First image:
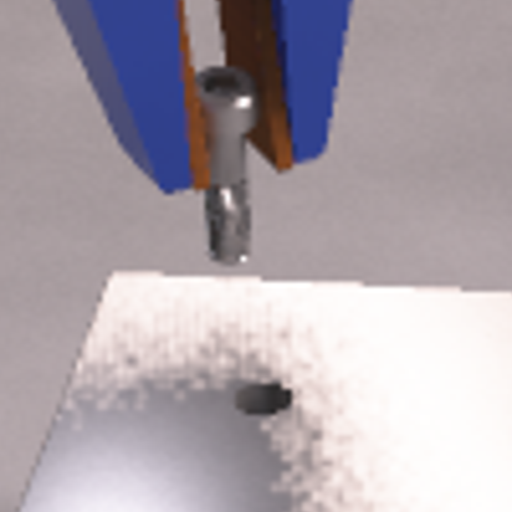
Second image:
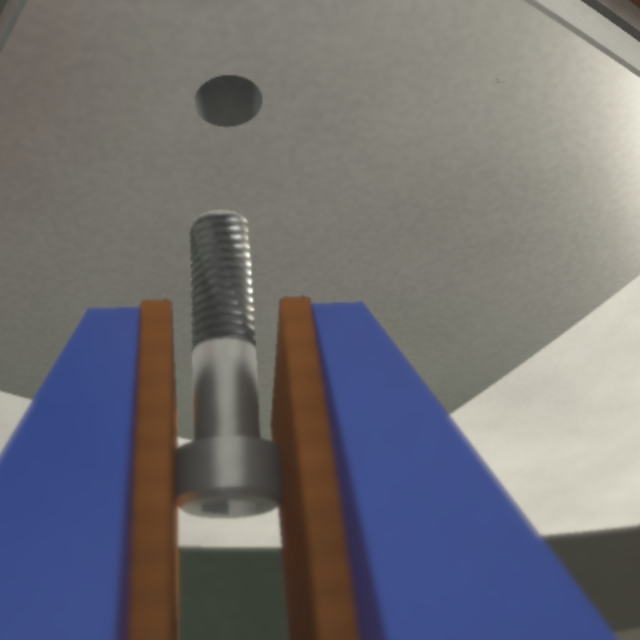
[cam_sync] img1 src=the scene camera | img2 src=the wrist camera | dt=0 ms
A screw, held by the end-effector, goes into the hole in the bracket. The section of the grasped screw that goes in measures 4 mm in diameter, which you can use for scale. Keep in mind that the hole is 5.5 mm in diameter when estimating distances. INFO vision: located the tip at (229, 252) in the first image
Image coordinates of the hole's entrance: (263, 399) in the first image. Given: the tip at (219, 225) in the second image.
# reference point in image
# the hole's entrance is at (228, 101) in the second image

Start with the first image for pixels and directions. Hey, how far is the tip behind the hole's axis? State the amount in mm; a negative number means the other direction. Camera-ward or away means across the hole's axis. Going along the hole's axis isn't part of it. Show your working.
The first image: tip at (229, 252), hole at (263, 399)
The second image: tip at (219, 225), hole at (228, 101)
Let g be the gap along the axis, d the offset away from the first image's camera, and s the offset to the right in the first image
s ≈ -1.8 mm
In the first image it looks 13.3 mm out along the axis: 0.84 g + 0.54 d = 13.3
In the second image it looks 8.1 mm out along the axis: 0.65 g - 0.71 d + 0.26 s = 8.1
Solving: g = 14.9 mm, d = 1.5 mm
Answer: 1.5
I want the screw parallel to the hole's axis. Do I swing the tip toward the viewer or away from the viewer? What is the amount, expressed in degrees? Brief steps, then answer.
If it were straight, the screw would be seen about 58° from end-on
It's seen about 50° from end-on
Its tail end leans 58 - 50 = 8° toward the viewer, so its tip points away from the viewer
Answer: Toward, 8 degrees
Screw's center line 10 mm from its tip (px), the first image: (225, 164)
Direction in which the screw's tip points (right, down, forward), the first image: [-0.08, 0.70, 0.71]
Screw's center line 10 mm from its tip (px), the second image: (224, 364)
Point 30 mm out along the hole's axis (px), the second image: (252, 445)
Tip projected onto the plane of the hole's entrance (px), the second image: (211, 82)
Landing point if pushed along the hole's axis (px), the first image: (242, 391)
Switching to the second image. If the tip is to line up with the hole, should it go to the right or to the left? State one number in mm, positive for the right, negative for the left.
1.2
